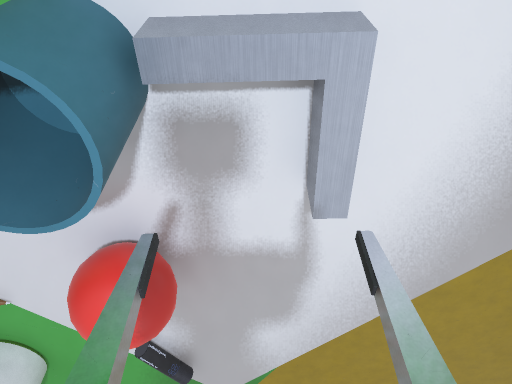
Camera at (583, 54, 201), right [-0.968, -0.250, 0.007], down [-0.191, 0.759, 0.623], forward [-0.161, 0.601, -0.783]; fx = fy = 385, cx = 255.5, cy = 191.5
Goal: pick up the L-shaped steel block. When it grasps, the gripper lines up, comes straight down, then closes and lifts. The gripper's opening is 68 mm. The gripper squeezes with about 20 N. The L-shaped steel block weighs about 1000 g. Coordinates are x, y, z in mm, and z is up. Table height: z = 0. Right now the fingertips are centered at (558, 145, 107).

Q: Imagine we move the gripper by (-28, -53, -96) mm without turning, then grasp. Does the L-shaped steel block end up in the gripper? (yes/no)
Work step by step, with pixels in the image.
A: Open fingertips: (268, 22) and (413, 20)
Their height above the table: 11 mm
Way in: a finger hits the L-shaped steel block at (269, 33).
Answer: no

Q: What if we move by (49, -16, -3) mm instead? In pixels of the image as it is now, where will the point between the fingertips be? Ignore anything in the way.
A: (114, 165)

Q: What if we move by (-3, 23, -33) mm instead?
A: (249, 221)

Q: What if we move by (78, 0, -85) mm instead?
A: (99, 83)
